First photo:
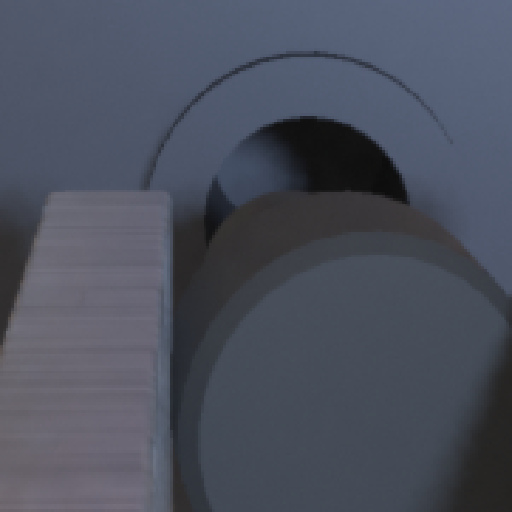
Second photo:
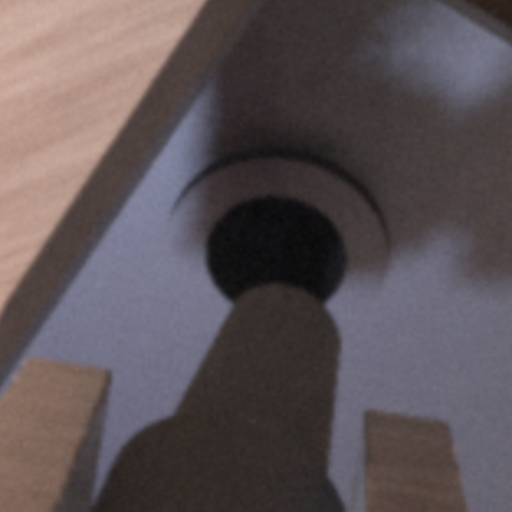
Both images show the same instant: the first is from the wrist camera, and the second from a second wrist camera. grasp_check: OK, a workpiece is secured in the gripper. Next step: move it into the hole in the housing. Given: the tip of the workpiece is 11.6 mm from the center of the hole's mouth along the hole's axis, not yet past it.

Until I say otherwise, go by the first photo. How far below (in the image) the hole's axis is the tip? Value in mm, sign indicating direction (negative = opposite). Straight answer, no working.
+0.9
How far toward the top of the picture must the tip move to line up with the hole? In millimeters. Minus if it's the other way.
+0.9
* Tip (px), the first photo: (285, 276)
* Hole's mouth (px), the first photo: (308, 222)
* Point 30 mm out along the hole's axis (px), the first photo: (325, 342)
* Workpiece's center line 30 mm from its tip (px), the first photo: (368, 427)
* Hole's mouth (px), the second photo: (275, 258)
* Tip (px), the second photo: (283, 336)
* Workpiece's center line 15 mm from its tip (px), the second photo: (242, 466)
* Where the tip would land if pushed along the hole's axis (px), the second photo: (294, 253)
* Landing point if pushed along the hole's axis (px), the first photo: (282, 235)
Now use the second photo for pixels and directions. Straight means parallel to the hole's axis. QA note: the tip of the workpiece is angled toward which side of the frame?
Right
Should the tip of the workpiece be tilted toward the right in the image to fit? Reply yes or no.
no
